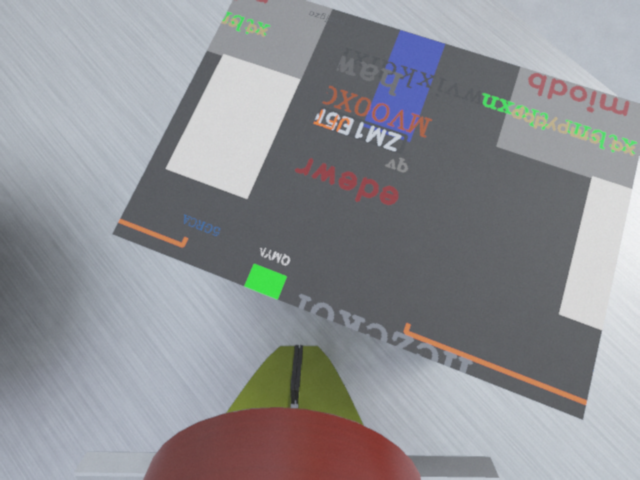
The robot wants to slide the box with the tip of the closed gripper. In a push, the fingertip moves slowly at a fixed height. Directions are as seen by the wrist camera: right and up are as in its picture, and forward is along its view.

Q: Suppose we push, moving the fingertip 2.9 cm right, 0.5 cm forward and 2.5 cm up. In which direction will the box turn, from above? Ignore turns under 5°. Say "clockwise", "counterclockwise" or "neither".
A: counterclockwise

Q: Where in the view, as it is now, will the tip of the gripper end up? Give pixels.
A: [373, 285]

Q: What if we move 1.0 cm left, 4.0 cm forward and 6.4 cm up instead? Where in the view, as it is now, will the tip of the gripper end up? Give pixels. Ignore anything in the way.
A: [284, 198]

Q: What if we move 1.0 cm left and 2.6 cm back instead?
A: [263, 379]

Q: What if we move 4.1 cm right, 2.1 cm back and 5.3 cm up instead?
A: [423, 208]

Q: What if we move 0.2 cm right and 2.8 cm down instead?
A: [304, 424]

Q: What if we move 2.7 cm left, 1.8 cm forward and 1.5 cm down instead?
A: [239, 372]

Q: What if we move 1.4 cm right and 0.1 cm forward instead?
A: [336, 350]

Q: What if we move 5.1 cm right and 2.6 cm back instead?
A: [460, 379]
